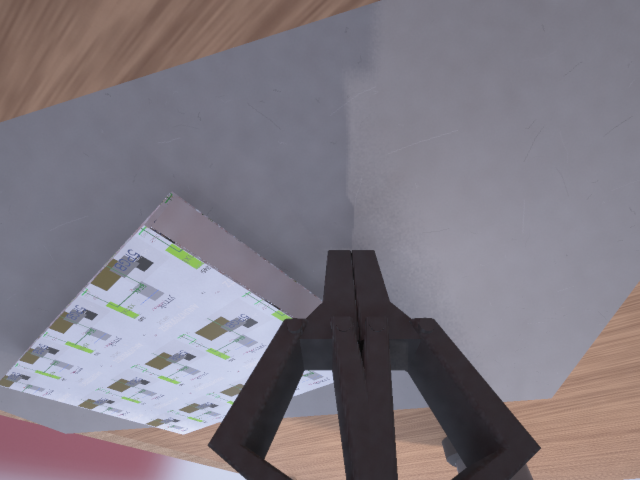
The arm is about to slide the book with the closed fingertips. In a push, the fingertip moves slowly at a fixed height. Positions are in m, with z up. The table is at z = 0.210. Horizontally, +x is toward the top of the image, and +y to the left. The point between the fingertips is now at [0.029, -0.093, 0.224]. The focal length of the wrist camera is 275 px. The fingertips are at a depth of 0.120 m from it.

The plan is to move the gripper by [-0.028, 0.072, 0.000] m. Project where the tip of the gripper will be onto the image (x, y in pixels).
[203, 305]

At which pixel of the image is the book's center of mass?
[179, 359]

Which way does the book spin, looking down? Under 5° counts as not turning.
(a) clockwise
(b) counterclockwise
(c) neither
b

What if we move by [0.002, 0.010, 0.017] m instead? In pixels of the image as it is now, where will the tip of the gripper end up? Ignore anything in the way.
[328, 296]
